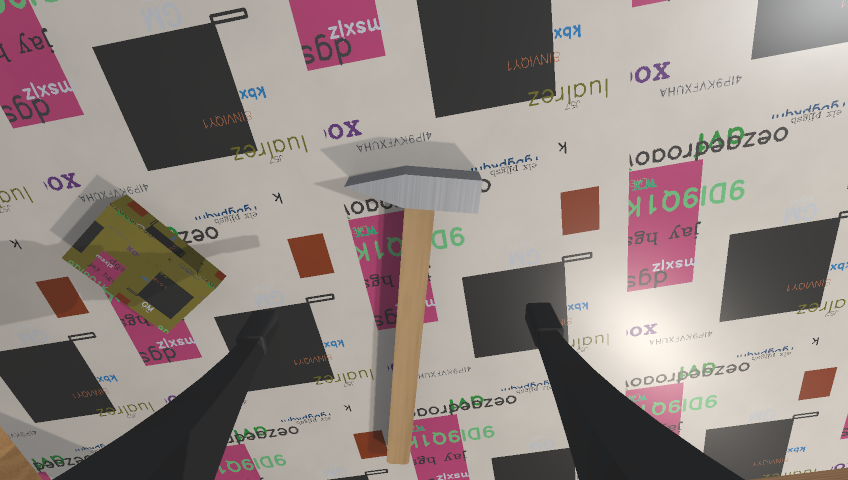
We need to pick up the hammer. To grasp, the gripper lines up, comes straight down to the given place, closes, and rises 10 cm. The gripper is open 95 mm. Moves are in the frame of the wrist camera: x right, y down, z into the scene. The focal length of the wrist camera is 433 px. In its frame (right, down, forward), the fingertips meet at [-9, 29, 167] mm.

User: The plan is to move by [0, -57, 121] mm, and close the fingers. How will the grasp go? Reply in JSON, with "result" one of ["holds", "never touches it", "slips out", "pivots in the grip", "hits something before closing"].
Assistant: {"result": "holds"}

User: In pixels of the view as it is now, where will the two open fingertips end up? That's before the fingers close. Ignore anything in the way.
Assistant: [339, 199] and [482, 195]

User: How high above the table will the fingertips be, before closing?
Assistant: 6 mm
